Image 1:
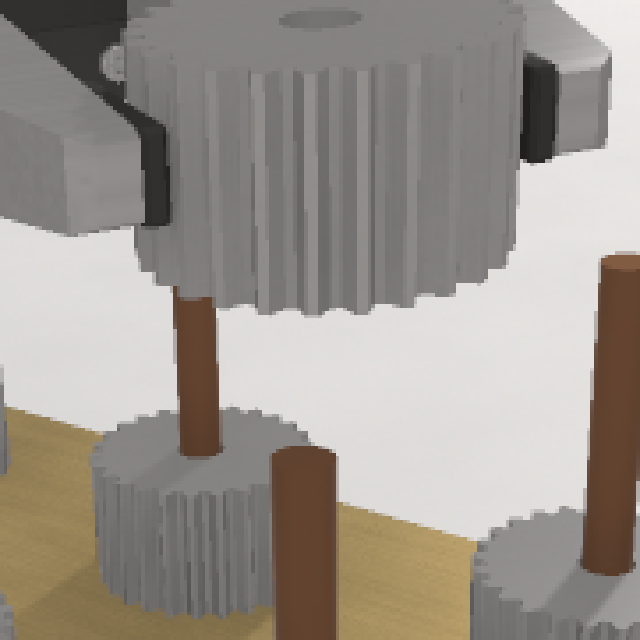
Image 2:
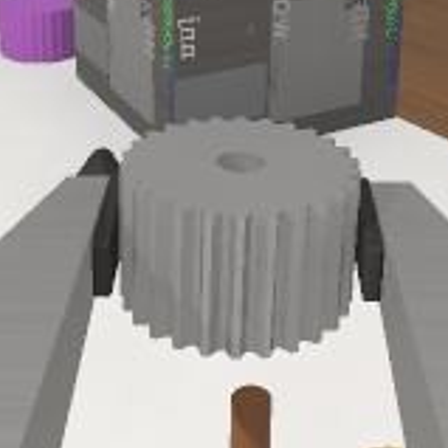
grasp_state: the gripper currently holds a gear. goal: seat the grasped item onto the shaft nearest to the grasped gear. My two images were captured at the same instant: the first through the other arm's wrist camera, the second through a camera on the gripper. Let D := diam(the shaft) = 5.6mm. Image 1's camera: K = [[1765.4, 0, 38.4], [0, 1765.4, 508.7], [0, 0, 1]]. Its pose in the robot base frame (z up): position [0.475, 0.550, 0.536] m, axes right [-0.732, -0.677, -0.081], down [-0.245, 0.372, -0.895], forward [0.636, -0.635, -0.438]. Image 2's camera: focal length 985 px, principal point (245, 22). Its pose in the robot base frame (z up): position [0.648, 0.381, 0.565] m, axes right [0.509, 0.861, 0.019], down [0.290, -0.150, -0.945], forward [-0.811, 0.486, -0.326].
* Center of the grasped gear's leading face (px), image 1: (322, 243)
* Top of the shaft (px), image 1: (303, 458)
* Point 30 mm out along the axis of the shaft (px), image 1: (297, 102)
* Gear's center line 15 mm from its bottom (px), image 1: (320, 57)
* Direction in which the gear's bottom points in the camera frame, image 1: [0.09, 0.87, 0.48]
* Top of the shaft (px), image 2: (251, 398)
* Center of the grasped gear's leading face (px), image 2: (235, 288)
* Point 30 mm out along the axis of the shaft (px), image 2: (256, 204)
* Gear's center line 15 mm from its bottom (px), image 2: (240, 183)
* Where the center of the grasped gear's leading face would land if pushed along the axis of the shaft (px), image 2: (233, 403)
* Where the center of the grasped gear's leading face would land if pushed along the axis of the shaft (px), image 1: (324, 448)

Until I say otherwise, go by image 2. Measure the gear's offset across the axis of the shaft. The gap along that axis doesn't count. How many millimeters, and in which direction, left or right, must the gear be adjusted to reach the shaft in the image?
2 mm, right

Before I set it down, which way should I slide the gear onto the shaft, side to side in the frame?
Right

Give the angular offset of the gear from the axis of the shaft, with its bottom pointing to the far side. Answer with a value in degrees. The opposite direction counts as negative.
-3

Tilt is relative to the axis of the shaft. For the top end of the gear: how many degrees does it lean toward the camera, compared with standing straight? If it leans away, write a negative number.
-3°

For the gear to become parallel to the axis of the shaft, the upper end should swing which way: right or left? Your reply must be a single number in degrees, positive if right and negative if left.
-1

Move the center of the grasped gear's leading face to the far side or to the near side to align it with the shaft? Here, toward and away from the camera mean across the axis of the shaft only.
Far side

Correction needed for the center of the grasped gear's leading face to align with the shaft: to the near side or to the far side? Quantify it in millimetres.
Far side, 1 mm
